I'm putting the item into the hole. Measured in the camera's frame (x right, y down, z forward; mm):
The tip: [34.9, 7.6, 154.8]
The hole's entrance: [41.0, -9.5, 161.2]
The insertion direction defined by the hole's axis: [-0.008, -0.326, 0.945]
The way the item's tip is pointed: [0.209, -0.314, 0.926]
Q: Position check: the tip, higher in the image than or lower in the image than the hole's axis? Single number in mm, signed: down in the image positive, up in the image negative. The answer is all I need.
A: 14.1
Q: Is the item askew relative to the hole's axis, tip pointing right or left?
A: Right
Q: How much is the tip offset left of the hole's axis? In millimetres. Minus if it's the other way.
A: 6.2
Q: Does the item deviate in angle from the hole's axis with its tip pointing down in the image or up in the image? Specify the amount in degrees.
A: 0°
